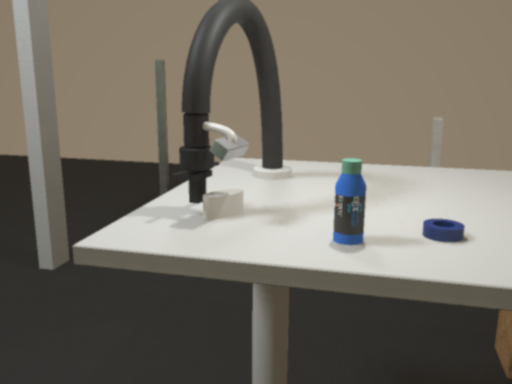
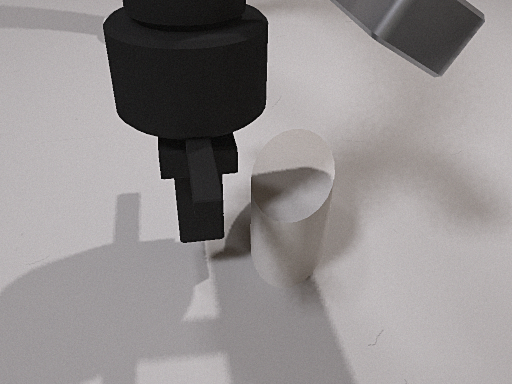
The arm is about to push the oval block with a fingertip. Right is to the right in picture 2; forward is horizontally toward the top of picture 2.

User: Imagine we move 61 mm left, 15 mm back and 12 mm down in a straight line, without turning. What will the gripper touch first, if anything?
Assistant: Nothing
